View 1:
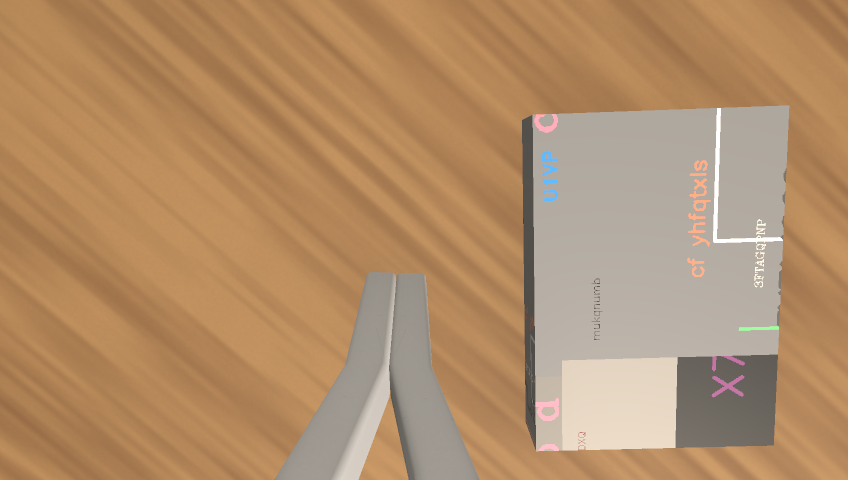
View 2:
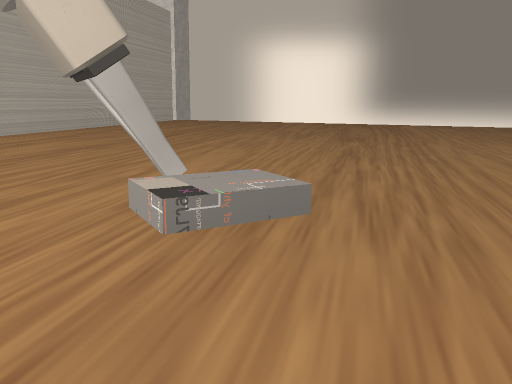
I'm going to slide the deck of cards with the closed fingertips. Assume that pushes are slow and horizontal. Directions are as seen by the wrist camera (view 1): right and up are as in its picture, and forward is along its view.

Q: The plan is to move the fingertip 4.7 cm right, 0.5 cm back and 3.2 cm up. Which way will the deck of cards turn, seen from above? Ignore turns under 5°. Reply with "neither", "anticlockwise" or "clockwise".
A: clockwise

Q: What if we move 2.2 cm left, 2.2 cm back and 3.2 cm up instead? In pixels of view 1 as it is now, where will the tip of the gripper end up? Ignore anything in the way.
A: (289, 151)

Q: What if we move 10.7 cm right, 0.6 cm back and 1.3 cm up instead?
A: (837, 240)

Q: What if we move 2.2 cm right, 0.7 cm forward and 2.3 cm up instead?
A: (480, 202)

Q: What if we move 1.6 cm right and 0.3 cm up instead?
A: (461, 278)

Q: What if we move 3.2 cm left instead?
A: (271, 292)
